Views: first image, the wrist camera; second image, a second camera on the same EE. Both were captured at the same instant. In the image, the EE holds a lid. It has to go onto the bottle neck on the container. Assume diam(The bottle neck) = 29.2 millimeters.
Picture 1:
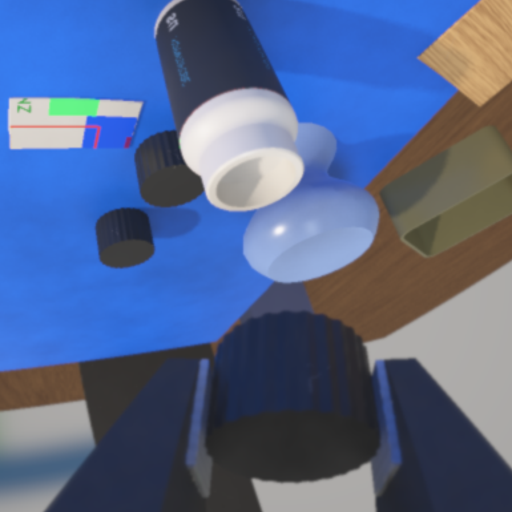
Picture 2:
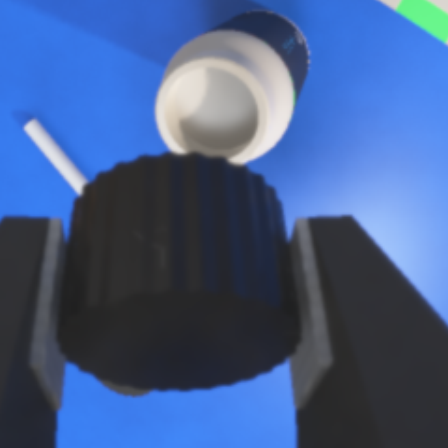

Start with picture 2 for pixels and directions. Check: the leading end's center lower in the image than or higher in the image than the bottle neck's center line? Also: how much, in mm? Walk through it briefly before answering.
Leading end at (177, 224), bottle neck at (210, 115)
Gap along the axis ≈ 51.9 mm
Pushed straight on, it lands at (237, 133)
Its miss has a component of 16.2 px toward the bottom of the picture
Scale that way ≈ 3.92 px/mm
Offset = 16.2 / 3.92 = 4.1 mm
=> lower, 4.1 mm
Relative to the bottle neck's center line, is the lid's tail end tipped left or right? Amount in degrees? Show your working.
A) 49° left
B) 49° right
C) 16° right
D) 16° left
Leading end at (177, 224)
20 mm back along its center line: (178, 332)
If it were straight, that would be at (135, 284)
The difference has a component of 37.6 px right
At about 6.88 px/mm, that's 37.6 / 6.88 = 5.5 mm
Its tail end leans asin(5.5 / 20) = 16° that way, so its leading end points left
=> C
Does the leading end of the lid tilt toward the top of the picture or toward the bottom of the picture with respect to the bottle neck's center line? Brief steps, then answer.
Leading end at (177, 224)
20 mm back along its center line: (178, 332)
If it were straight, that would be at (135, 284)
The difference has a component of 52.5 px toward the bottom of the picture
At about 5.75 px/mm, that's 52.5 / 5.75 = 9.1 mm
Its tail end leans asin(9.1 / 20) = 27° that way, so its leading end points toward the top of the picture
=> up
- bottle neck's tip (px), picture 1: (256, 183)
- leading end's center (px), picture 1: (291, 362)
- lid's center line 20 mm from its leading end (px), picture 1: (292, 440)
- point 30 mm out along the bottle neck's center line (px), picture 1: (289, 276)
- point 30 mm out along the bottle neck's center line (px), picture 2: (175, 154)
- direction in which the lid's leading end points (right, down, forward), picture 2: [0.01, -0.65, 0.76]
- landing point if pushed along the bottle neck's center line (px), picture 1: (232, 181)
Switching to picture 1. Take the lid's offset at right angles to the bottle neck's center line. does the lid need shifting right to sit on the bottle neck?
yes
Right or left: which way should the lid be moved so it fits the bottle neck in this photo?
right
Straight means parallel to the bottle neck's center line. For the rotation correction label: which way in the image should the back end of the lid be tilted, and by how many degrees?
Right, 13°
